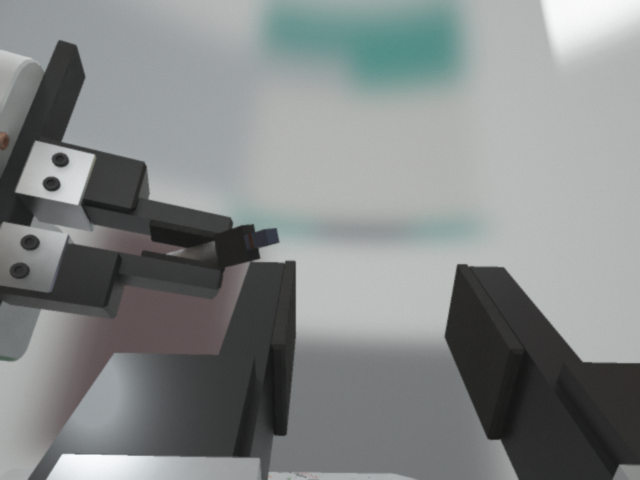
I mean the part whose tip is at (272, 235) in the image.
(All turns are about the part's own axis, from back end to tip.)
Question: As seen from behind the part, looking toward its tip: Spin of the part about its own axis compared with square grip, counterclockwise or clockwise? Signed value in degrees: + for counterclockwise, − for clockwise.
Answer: -24

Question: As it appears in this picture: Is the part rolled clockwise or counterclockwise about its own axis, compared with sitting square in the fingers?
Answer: Counterclockwise

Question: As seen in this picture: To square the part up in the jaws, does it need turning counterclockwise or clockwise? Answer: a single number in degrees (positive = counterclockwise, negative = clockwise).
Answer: -24

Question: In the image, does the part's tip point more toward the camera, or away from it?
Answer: Toward

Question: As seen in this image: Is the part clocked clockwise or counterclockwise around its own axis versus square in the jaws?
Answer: Counterclockwise
